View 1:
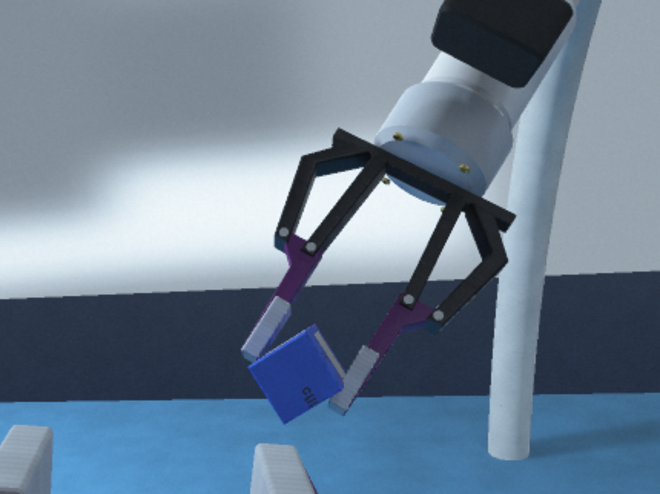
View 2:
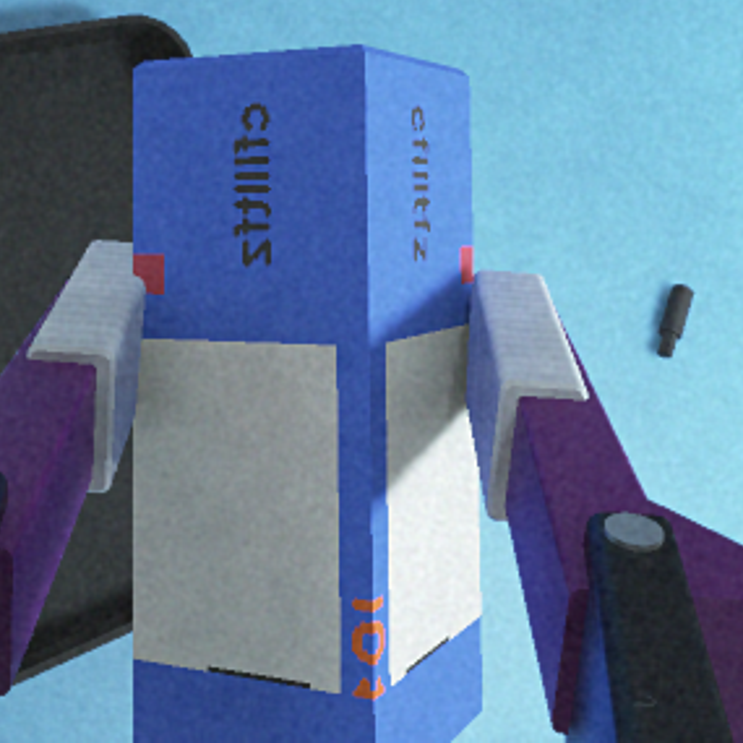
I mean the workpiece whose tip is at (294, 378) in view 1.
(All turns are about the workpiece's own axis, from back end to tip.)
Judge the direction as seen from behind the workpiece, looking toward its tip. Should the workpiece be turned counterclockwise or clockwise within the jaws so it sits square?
clockwise
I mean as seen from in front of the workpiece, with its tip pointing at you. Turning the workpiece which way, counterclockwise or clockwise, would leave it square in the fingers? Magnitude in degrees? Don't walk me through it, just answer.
counterclockwise, 28°
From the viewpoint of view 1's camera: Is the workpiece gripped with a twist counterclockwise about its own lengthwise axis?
no
